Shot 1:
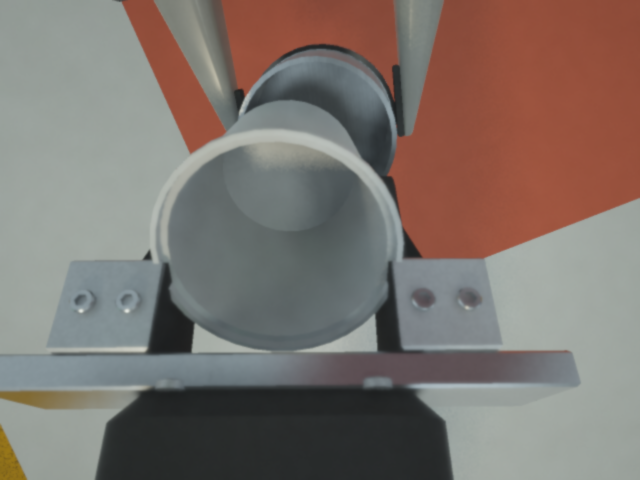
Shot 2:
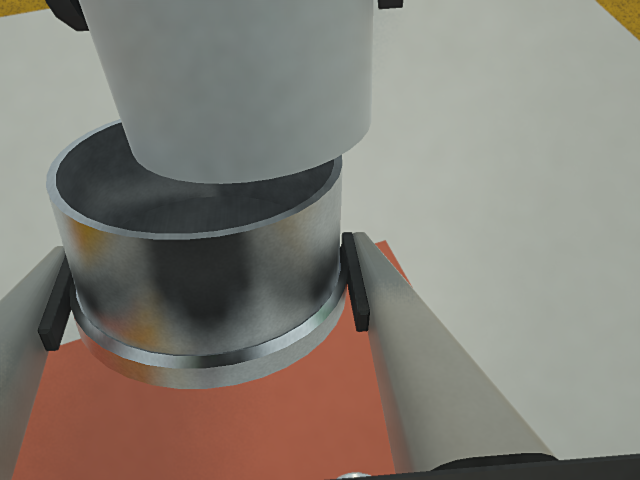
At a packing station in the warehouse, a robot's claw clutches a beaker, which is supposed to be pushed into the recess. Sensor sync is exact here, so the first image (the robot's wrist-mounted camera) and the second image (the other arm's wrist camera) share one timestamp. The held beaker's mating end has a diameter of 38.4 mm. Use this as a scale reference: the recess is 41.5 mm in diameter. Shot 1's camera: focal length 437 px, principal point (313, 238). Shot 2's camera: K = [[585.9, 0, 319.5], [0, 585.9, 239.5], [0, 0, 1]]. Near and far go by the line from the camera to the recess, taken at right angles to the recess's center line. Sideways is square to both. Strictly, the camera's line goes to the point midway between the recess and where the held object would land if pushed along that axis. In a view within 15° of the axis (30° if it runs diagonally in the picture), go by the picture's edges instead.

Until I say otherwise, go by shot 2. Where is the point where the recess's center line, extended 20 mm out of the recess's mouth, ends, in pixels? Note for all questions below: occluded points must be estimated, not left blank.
(183, 24)
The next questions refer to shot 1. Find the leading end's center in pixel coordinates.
(289, 171)
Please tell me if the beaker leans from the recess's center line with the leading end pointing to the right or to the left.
left
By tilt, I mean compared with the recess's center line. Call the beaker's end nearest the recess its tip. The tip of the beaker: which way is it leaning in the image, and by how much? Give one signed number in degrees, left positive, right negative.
5°
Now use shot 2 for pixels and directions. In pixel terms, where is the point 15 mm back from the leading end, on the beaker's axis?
(237, 30)
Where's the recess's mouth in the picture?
(199, 158)
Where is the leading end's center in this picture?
(252, 125)
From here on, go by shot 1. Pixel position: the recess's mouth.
(315, 142)
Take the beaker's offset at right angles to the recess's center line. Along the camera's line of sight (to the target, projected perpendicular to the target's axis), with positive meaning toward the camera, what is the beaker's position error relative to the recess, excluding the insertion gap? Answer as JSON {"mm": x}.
{"mm": -9.6}
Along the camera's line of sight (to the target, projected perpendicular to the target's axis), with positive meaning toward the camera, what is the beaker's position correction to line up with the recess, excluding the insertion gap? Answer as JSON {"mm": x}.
{"mm": 9.6}
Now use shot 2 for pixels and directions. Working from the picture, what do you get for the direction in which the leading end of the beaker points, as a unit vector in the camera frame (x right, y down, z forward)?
[0.08, 0.82, 0.56]
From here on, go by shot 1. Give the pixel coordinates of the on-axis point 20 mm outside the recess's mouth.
(308, 165)
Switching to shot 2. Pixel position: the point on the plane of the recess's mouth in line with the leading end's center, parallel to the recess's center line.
(253, 138)
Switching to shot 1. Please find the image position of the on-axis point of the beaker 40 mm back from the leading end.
(279, 236)
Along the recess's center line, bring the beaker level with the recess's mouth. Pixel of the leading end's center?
(290, 168)
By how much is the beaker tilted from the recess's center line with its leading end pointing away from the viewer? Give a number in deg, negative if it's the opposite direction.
2
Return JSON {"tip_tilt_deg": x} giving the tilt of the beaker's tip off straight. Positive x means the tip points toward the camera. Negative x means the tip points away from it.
{"tip_tilt_deg": -2}
